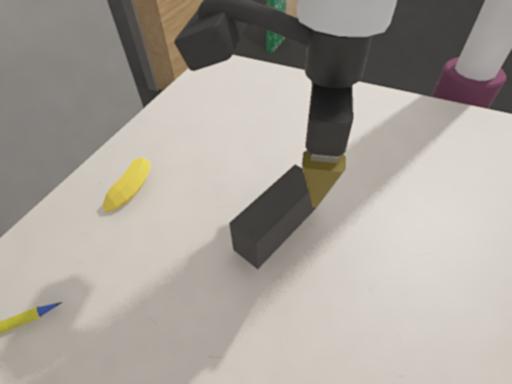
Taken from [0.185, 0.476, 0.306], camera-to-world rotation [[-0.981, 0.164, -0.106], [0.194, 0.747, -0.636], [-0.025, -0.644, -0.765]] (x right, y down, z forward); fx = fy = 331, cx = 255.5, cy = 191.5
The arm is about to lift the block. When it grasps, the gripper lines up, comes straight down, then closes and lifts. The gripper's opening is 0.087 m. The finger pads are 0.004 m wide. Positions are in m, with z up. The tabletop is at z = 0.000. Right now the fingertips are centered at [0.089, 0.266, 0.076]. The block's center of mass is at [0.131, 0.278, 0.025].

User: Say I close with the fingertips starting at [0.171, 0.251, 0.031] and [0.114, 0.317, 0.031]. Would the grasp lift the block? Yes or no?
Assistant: Yes
